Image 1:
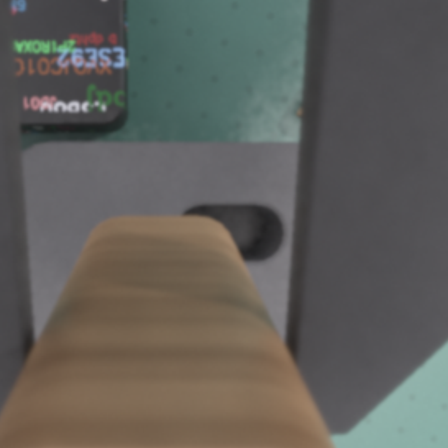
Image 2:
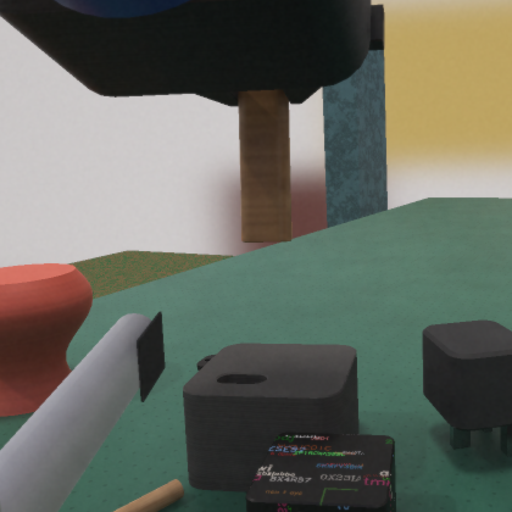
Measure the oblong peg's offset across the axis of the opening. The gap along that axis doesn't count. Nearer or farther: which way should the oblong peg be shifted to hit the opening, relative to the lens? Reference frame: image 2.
Farther
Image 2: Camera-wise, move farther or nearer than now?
Farther
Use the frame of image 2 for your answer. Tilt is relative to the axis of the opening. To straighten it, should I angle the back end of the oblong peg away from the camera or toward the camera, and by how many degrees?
Toward the camera, 5 degrees
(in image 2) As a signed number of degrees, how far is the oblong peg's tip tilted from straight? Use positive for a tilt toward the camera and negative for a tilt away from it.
+5°
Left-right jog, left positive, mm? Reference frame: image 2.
12.5 mm
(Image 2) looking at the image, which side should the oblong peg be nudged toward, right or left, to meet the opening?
left
